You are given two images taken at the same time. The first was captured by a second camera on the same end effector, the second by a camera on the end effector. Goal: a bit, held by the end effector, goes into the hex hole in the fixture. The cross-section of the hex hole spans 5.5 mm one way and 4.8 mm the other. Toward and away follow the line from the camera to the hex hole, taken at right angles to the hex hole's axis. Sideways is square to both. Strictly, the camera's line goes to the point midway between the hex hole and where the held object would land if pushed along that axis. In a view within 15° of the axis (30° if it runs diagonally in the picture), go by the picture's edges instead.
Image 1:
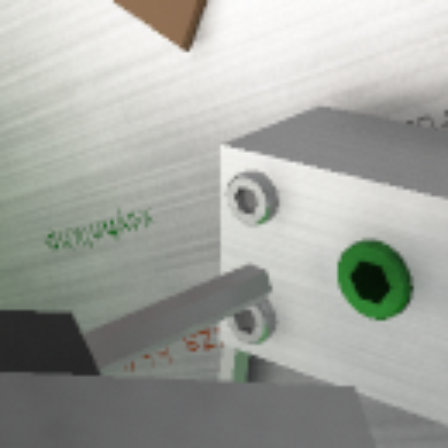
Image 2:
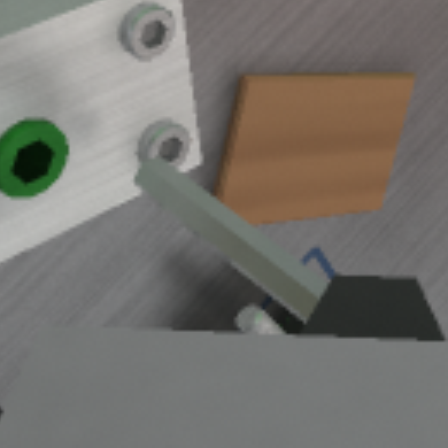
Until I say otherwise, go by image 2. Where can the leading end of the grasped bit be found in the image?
[149, 173]

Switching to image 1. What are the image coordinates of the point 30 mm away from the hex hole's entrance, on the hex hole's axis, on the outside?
[208, 376]

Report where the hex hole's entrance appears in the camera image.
[369, 282]

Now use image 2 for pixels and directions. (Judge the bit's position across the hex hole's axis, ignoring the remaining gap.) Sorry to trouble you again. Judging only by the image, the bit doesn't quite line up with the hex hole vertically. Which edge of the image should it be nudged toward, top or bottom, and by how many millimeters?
Bottom, 6.4 mm

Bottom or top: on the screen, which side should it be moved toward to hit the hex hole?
bottom

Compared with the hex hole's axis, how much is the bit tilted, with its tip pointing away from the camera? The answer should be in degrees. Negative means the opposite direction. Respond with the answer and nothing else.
-2.6

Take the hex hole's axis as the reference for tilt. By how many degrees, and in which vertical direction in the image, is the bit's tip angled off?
2.1° up

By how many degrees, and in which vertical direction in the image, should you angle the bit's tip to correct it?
2.1° down

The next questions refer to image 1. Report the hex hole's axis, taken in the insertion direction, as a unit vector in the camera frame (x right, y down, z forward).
[0.69, -0.22, 0.69]

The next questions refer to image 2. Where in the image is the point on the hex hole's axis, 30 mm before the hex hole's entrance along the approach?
[190, 281]

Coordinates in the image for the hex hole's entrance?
[33, 161]

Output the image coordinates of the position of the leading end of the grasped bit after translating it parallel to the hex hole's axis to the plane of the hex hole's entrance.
[100, 139]

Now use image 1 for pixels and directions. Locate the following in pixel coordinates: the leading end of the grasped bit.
[257, 282]

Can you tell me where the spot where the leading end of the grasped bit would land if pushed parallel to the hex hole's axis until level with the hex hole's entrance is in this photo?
[307, 255]

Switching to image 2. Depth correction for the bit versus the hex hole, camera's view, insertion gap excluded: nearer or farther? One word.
nearer

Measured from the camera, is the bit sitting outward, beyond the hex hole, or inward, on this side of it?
Outward

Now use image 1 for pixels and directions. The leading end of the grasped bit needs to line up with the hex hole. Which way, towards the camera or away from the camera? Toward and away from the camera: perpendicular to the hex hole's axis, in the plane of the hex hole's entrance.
Towards

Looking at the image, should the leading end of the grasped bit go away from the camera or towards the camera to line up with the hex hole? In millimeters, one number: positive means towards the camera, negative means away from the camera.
6.0
